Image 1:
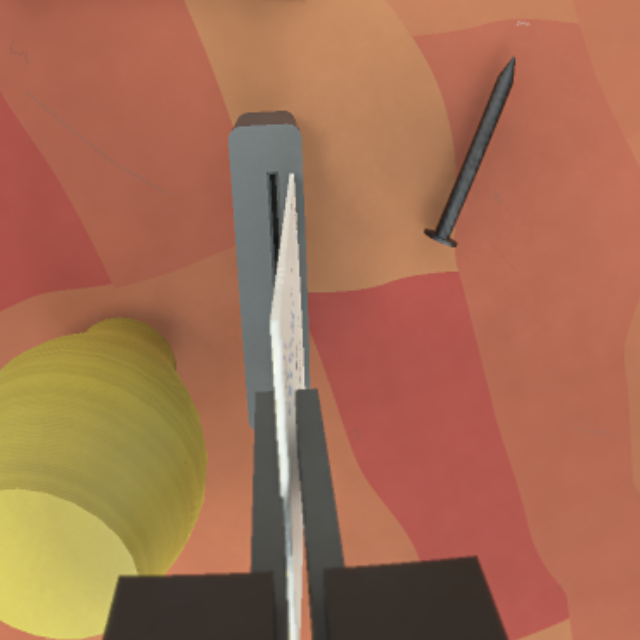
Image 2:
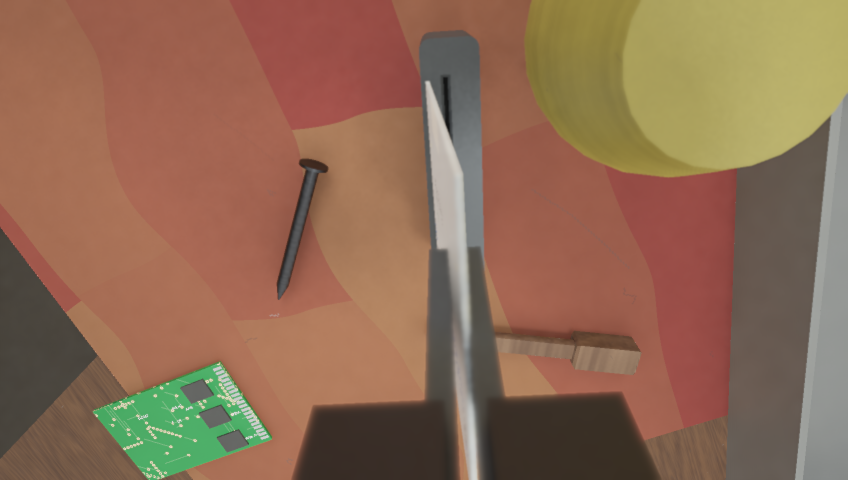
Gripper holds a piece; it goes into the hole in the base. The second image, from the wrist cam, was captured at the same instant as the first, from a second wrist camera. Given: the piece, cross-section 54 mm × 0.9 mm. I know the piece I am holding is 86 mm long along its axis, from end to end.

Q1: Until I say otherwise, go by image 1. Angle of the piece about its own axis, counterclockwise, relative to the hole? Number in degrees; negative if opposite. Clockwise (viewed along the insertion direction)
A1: 0.7

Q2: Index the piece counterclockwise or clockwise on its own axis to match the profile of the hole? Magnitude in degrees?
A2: clockwise, 0.7 degrees

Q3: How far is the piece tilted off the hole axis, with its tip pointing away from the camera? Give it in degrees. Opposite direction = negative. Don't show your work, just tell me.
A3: 0.4

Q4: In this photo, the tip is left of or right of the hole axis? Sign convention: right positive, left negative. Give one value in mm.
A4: 4.4

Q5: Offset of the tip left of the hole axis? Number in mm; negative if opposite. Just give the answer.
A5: -4.4

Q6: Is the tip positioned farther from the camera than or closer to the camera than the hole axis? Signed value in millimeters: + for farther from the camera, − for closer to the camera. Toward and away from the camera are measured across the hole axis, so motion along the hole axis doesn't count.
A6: -0.3

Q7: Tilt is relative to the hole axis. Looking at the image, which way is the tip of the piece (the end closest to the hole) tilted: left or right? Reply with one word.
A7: right

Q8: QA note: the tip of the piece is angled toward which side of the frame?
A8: Right
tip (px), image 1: (298, 291)
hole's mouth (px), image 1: (278, 292)
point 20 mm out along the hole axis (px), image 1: (279, 325)
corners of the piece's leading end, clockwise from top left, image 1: (290, 180), (294, 179), (305, 391), (301, 391)
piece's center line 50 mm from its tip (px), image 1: (294, 394)
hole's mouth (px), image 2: (449, 177)
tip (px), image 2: (434, 180)
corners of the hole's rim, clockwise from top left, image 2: (443, 81), (447, 81), (455, 261), (451, 261)
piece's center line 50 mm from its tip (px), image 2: (448, 255)
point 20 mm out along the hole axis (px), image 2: (452, 200)
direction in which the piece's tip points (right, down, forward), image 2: [-0.04, -0.39, 0.92]
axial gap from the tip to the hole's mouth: 1.2 mm
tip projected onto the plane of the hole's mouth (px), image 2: (434, 179)
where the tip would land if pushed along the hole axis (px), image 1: (298, 289)

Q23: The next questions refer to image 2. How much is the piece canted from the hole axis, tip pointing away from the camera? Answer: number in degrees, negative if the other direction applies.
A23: -0.4

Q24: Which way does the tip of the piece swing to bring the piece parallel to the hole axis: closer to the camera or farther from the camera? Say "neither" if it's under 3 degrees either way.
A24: neither
